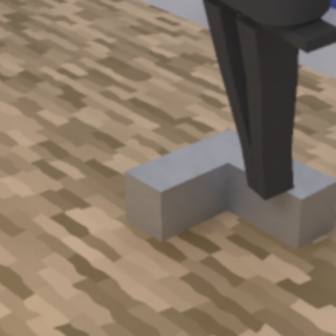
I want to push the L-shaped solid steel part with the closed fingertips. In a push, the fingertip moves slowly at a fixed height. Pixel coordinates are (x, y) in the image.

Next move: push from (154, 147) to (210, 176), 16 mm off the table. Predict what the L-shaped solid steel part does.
It slides along with almost no turn.
